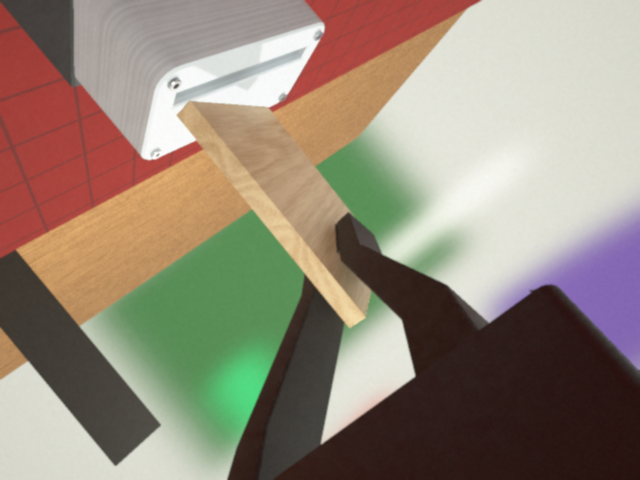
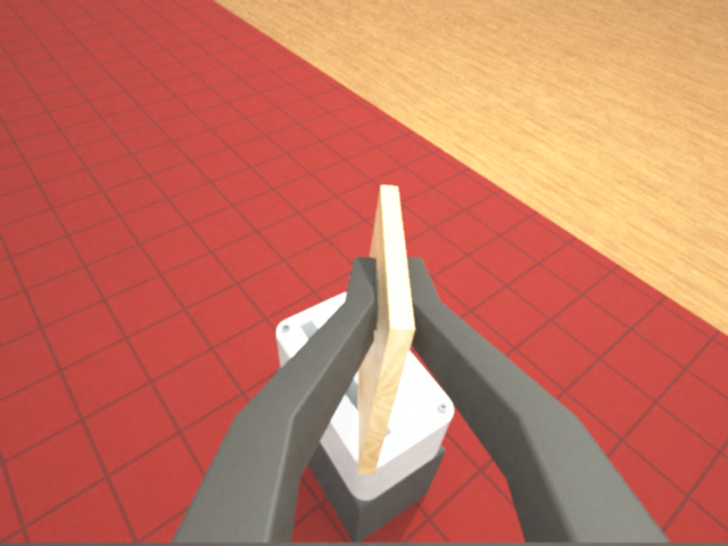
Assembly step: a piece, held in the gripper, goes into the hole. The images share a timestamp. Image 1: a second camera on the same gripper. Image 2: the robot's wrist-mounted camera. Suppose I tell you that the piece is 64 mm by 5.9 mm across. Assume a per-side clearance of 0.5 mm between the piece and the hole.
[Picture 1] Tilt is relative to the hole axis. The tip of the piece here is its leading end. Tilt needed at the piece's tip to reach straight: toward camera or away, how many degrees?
Away, 6°
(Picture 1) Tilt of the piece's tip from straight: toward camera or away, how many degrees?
Toward, 6°
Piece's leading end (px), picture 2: (365, 394)
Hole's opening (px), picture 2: (341, 374)
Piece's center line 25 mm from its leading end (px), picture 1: (277, 168)
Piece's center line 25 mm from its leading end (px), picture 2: (373, 354)
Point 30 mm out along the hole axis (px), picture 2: (343, 333)
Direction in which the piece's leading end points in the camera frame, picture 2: [-0.11, 0.74, 0.66]
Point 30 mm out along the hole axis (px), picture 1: (301, 136)
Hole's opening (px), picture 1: (248, 73)
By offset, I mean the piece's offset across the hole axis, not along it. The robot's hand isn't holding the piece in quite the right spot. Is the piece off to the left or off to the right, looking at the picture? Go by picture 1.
It's off to the left.
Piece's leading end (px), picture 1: (230, 109)
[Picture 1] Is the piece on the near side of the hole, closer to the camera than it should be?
Yes
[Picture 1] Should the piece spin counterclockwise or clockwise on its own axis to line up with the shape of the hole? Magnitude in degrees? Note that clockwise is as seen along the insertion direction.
33° counterclockwise
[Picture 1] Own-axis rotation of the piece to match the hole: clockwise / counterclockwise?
Counterclockwise
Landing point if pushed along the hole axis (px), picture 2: (363, 406)
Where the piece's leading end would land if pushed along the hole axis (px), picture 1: (211, 86)
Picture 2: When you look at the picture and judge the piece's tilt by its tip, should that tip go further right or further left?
The tip should go further right.
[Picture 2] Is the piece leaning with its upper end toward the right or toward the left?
Its upper end is leaning toward the right.
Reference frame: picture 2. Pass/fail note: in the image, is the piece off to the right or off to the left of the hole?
Off to the right
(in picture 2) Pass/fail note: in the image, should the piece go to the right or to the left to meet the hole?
To the left
